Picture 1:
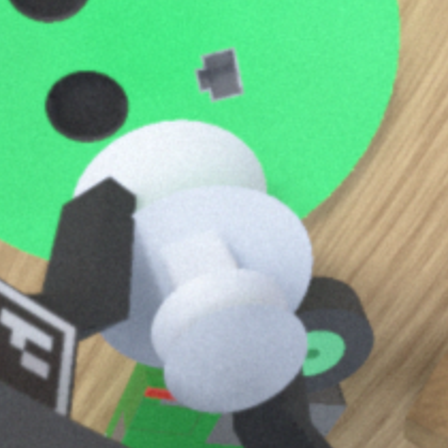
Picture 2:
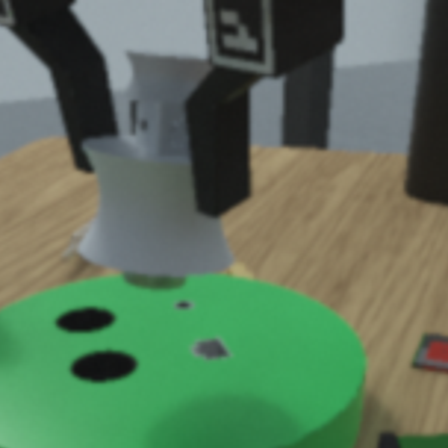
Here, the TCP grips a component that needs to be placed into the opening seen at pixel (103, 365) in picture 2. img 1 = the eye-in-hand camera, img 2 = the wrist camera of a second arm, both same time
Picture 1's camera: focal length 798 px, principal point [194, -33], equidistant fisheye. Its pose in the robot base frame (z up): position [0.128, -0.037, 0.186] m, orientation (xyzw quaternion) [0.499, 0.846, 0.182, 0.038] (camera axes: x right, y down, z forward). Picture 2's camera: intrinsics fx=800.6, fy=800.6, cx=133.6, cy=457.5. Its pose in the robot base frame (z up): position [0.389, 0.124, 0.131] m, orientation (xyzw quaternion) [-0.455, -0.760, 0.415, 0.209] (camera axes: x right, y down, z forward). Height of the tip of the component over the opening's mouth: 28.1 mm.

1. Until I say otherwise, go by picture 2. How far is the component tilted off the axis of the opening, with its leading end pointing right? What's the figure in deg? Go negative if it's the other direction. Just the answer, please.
-8
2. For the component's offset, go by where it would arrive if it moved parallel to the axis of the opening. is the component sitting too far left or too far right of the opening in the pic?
too far right
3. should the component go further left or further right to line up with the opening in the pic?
further left
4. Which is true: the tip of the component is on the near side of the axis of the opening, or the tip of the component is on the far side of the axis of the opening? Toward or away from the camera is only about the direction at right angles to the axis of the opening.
Near side
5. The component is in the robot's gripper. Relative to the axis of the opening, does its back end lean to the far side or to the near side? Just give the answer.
Far side
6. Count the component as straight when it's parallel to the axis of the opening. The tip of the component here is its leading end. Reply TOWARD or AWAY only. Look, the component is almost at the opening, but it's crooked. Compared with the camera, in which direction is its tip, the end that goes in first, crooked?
TOWARD
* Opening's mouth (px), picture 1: [87, 107]
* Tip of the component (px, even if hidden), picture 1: [163, 193]
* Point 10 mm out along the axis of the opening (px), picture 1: [86, 129]
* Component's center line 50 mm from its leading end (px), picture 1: [229, 343]
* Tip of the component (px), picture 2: [154, 280]
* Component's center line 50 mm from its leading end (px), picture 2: [171, 75]
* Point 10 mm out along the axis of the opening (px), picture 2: [101, 335]
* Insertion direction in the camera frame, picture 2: [0.06, 0.82, 0.57]
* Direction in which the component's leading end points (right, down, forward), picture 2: [-0.07, 0.87, 0.49]
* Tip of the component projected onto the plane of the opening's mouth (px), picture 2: [158, 372]
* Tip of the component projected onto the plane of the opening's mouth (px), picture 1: [153, 125]
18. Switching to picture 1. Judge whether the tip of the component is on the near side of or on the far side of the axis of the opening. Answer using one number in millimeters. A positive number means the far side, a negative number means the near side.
+6
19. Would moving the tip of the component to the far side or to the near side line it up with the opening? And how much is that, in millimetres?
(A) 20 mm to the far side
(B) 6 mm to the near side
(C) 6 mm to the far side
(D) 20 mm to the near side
B
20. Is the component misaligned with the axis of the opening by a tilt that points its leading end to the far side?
Yes
